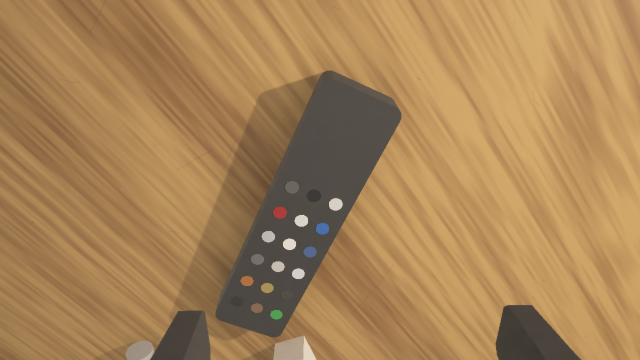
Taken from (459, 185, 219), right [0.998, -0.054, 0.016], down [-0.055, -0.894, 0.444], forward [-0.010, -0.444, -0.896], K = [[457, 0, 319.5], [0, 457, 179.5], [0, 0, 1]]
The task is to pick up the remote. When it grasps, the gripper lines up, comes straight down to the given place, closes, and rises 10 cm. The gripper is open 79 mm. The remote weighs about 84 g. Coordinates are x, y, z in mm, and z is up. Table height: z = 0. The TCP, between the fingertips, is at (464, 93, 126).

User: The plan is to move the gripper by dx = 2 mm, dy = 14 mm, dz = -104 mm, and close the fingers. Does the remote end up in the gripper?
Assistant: No
